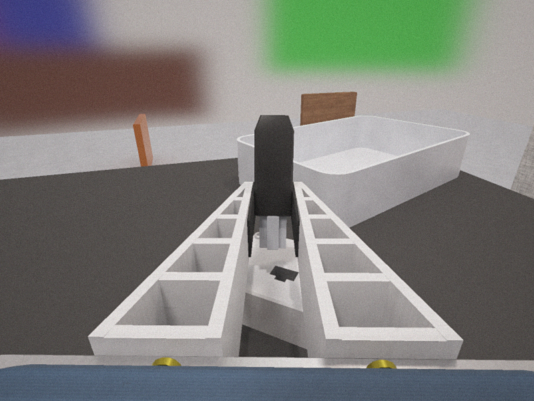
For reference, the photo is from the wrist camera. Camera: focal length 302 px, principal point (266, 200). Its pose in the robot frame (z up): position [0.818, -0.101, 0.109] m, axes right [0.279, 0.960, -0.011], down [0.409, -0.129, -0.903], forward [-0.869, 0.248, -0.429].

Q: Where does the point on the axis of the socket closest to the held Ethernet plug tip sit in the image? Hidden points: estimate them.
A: (284, 250)
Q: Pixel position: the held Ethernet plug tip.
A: (272, 245)
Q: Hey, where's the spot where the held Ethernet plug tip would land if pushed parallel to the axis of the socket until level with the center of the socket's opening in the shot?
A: (272, 267)
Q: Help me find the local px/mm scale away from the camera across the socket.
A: 1.4
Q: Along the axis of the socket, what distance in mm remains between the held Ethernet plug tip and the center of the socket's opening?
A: 12.2 mm
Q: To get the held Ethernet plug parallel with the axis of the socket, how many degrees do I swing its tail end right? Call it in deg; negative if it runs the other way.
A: -1
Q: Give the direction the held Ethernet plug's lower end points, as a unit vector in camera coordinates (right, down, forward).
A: [-0.01, 0.98, 0.22]
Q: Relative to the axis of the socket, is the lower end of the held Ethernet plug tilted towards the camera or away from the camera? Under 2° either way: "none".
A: towards
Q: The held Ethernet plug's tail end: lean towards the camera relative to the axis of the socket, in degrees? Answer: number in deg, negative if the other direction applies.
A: -13
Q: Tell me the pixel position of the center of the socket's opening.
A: (284, 273)
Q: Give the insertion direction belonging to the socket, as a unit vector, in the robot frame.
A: [0.00, 0.00, -1.00]
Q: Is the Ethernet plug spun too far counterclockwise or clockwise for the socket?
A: Counterclockwise
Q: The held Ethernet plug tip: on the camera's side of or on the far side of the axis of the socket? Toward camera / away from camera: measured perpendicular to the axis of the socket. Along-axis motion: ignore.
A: far side
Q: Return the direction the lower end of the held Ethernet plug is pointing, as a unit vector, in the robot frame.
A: [0.21, -0.08, -0.97]
